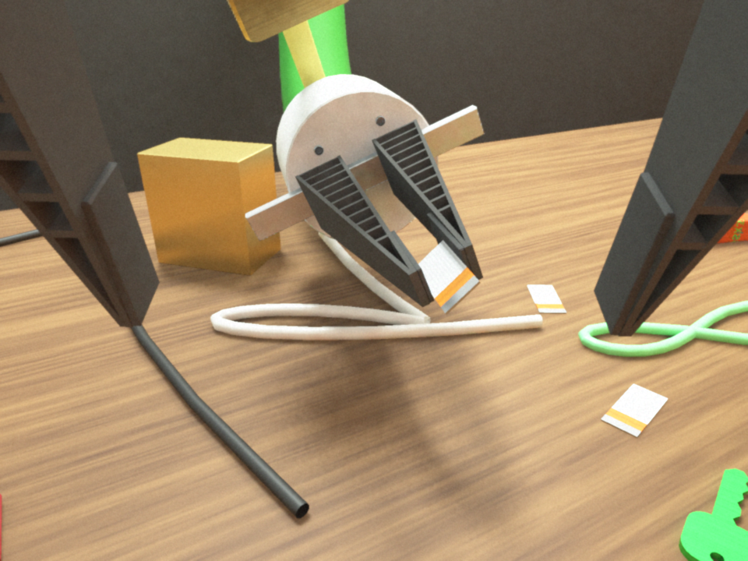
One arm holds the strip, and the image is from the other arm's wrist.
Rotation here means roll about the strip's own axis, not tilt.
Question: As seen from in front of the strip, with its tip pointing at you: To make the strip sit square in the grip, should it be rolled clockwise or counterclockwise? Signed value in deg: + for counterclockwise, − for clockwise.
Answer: -22

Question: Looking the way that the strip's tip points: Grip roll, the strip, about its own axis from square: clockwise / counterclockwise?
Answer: clockwise

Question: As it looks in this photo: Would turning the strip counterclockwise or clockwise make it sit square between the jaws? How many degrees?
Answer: clockwise, 22°

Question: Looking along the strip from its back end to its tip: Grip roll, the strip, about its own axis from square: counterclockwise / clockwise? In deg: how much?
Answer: clockwise, 22°
